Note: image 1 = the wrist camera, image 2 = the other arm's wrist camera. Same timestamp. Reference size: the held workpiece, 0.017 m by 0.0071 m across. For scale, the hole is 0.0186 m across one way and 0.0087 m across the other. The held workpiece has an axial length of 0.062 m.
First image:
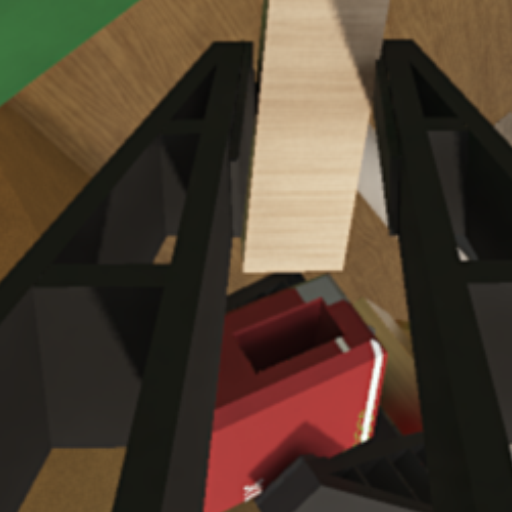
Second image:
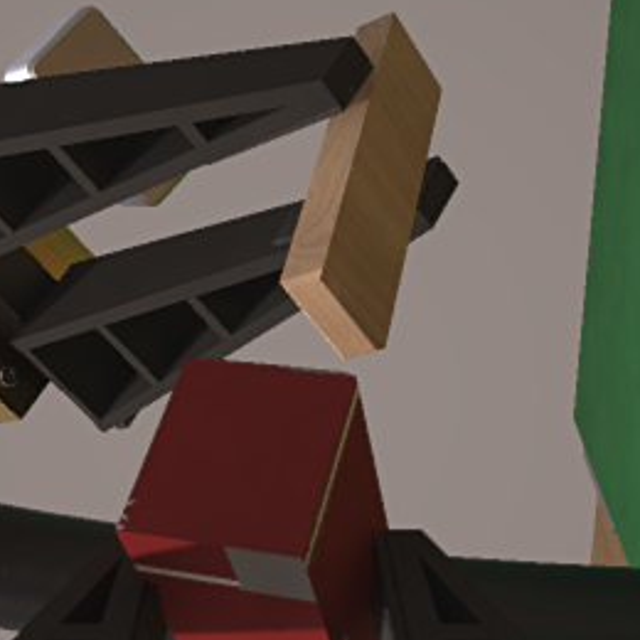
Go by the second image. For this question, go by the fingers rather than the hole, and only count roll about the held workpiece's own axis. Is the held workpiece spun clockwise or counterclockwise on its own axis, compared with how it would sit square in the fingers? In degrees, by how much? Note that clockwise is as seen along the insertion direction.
Counterclockwise, 6°

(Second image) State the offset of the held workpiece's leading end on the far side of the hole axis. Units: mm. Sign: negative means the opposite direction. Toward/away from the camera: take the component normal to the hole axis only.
2.0

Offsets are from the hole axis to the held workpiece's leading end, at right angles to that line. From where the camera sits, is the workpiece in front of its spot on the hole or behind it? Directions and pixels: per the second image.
behind

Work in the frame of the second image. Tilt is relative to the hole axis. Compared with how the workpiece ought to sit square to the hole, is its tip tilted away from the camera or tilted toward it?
Toward it

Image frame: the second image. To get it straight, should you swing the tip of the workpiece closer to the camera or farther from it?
farther

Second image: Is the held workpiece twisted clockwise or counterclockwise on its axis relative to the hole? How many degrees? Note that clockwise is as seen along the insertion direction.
Clockwise, 24°

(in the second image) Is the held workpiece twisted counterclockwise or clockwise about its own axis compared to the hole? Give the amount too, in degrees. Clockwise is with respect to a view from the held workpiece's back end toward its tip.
Clockwise, 24°

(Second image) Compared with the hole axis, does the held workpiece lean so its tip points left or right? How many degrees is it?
Right, 3°

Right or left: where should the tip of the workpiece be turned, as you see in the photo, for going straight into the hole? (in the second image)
left
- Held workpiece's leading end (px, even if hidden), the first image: (290, 257)
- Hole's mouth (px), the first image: (290, 333)
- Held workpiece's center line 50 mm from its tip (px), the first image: (321, 27)
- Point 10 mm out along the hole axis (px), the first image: (294, 295)
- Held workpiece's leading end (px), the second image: (332, 320)
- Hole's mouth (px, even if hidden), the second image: (293, 430)
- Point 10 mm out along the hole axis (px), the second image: (312, 369)
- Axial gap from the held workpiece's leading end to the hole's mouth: 20.6 mm
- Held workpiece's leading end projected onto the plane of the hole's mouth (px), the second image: (293, 439)
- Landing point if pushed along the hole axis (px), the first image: (281, 339)

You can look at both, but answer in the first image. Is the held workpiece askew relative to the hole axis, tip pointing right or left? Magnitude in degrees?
Left, 1°

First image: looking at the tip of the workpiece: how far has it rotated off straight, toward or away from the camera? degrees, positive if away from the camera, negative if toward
+4°

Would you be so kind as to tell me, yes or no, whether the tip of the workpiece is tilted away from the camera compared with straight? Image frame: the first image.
Yes
